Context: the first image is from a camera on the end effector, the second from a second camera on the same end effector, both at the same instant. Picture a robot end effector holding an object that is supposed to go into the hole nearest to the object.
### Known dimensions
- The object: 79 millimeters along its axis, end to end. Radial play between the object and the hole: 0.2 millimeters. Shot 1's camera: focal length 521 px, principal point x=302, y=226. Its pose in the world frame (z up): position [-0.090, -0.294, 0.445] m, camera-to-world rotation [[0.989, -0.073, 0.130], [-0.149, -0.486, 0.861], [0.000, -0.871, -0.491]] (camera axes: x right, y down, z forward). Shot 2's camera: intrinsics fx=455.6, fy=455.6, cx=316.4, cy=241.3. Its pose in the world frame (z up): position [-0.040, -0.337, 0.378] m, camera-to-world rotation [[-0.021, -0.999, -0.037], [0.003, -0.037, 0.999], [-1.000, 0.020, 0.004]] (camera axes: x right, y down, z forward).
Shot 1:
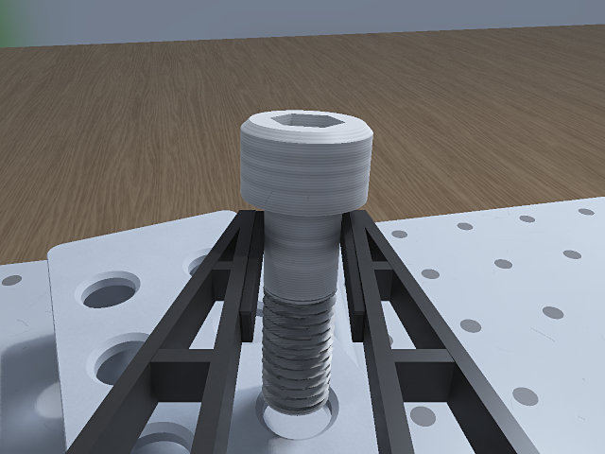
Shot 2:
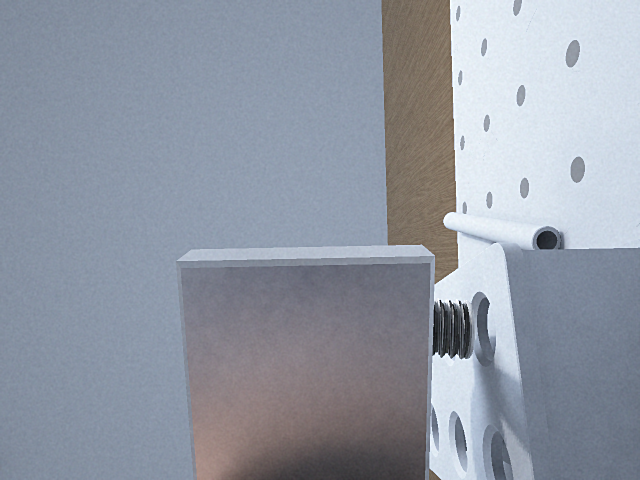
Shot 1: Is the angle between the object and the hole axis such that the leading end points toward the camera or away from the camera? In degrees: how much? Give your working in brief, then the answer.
Leading end at x=295, y=393
50 mm back along its center line: x=302, y=234
If it were straight, that would be at x=294, y=246
The difference has a component of 13.4 px away from the camera
At about 2.07 px/mm, that's 13.4 / 2.07 = 6.5 mm
Its back end leans asin(6.5 / 50) = 7° that way, so its leading end points toward the camera
Final answer: toward, 7°
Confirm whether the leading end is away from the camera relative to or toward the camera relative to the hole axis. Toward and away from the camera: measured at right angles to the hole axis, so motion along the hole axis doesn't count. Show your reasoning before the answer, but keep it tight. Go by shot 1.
Shot 1: leading end at x=295, y=393, hole at x=297, y=405
Shot 2: leading end at x=469, y=329, hole at x=481, y=328
Let g be the gap along the axis, d the offset away from shot 1's camera, and s the offset to the right in shot 1
s ≈ -0.5 mm
In shot 1 it looks 3.1 mm out along the axis: 0.67 g + 0.75 d = 3.1
In shot 2 it looks 4.0 mm out along the axis: 0.94 g + 0.31 d - 0.12 s = 4.0
Solving: g = 4.0 mm, d = 0.6 mm
Final answer: away
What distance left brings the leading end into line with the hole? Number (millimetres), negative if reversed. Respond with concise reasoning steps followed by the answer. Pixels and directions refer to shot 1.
Leading end at x=295, y=393, hole at x=297, y=405
Gap along the axis ≈ 3.9 mm
Pushed straight in, it lands at x=295, y=403
Its miss has a component of 1.7 px left
Scale that way ≈ 3.41 px/mm
Offset = 1.7 / 3.41 = 0.5 mm
Final answer: -0.5
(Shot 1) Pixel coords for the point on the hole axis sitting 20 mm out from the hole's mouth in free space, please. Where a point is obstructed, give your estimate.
x=296, y=353
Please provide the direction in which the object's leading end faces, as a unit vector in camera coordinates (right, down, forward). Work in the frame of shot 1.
[-0.04, 0.93, 0.37]
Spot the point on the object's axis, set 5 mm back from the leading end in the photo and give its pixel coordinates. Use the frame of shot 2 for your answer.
x=453, y=328
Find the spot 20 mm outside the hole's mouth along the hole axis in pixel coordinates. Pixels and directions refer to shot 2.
x=421, y=329
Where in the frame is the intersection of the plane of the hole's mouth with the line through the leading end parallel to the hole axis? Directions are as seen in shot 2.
x=480, y=329
